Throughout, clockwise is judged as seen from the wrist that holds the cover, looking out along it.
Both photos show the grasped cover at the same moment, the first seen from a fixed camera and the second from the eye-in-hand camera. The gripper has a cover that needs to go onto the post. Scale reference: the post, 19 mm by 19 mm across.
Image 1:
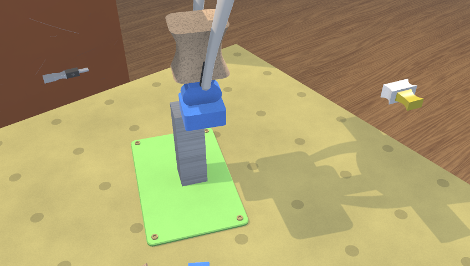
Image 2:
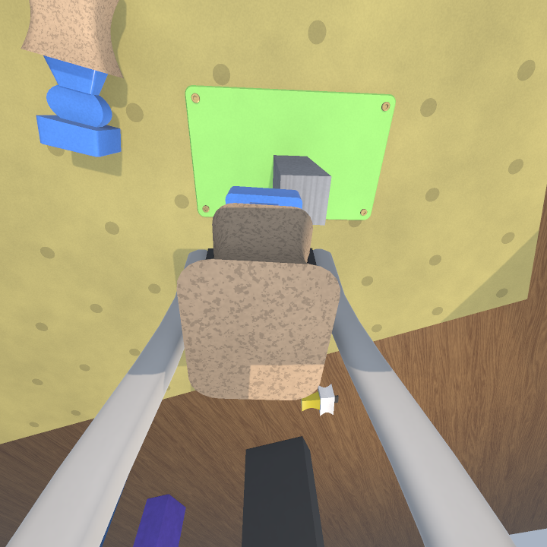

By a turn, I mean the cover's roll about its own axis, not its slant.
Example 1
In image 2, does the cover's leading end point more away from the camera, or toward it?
Away

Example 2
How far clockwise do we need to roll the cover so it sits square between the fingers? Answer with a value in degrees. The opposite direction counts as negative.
-3

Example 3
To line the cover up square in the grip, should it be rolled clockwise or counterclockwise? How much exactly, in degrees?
Counterclockwise, 3 deg
